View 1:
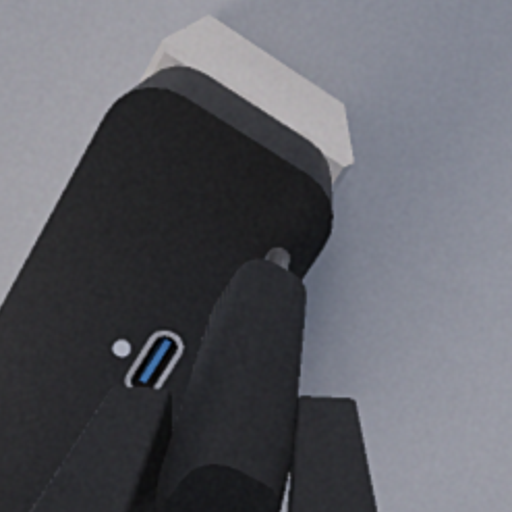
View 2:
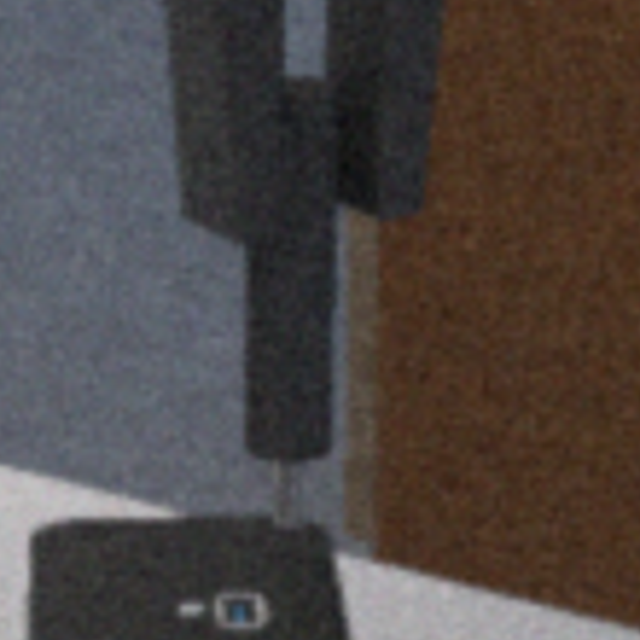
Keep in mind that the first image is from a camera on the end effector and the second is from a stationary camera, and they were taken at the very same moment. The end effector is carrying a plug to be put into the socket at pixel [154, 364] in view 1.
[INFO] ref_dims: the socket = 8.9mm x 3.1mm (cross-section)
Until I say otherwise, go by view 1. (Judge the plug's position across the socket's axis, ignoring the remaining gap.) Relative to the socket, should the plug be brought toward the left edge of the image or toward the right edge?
It should be brought toward the left edge.

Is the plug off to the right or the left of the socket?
It's off to the right.

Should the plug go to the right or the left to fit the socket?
It should go to the left.

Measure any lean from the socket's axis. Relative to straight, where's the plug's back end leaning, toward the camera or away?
It's leaning away from the camera.

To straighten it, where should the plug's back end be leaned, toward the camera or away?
It should be leaned toward the camera.

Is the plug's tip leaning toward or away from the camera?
It's leaning toward the camera.

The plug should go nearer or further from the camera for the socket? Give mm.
Further, 17 mm.

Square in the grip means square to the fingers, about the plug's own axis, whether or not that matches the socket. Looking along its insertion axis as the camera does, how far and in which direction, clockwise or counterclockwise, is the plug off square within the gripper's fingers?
It's 30° clockwise off square in the fingers.
